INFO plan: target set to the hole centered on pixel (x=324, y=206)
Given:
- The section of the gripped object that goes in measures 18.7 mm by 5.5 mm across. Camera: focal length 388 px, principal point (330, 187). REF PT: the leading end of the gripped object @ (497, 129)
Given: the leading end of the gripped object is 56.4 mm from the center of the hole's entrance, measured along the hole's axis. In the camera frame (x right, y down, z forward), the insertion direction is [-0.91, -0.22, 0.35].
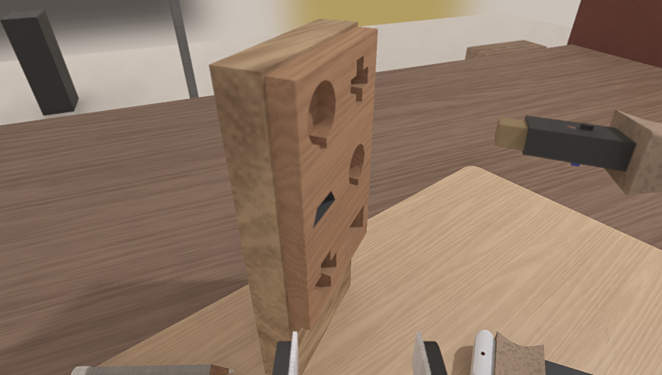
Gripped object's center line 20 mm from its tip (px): (573, 141)
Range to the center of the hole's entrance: 15.8 cm
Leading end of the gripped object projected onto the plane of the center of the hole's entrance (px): (324, 101)
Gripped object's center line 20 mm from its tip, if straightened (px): (573, 141)
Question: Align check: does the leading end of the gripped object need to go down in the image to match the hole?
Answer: Yes
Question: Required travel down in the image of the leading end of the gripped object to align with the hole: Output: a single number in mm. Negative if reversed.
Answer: +38.2
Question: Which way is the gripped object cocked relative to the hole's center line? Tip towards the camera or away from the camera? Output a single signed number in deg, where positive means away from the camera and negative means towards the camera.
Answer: -2
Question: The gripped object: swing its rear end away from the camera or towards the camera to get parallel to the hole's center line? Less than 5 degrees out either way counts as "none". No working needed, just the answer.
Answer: none
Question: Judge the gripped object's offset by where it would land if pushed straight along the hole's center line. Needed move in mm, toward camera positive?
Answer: -21.8 mm
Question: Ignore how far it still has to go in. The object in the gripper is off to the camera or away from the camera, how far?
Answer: To the camera, 21.8 mm.
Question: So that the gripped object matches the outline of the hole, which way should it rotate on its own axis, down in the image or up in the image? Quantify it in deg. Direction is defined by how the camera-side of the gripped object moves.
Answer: 12 degrees down
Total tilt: 2 degrees
